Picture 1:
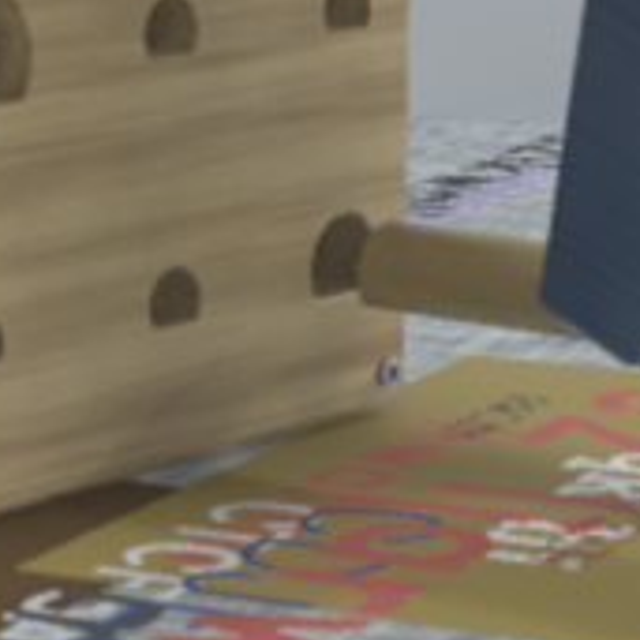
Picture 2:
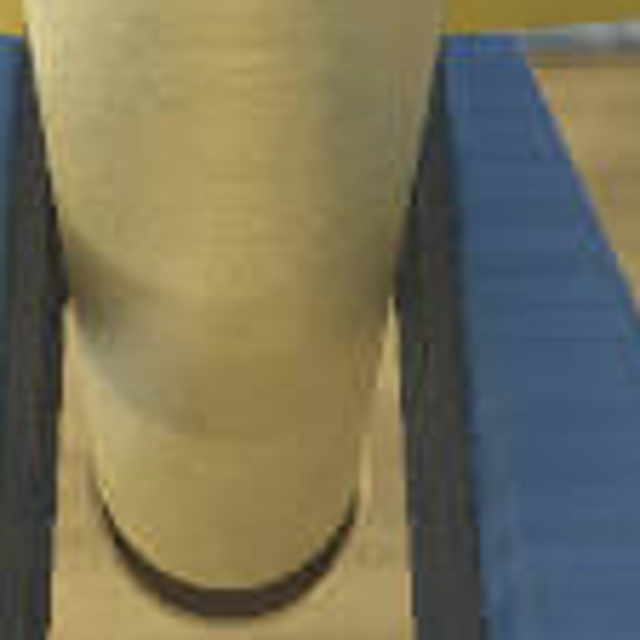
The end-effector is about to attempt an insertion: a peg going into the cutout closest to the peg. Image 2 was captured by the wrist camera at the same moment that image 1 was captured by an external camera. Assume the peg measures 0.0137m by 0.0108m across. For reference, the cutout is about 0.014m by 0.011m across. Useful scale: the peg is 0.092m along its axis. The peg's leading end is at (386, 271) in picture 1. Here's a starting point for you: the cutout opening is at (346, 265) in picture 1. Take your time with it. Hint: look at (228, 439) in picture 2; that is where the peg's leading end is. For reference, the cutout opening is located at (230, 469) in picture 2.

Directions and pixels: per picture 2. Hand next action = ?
It's lined up and straight, so slide it straight in.
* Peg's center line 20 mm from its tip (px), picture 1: (504, 288)
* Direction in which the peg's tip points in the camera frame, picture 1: [-0.70, -0.24, 0.67]
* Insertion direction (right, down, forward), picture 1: [-0.70, -0.24, 0.67]
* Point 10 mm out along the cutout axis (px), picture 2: (230, 427)
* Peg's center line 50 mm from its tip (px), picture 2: (232, 153)
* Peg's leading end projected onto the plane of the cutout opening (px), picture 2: (227, 468)
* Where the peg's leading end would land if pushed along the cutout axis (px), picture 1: (346, 265)
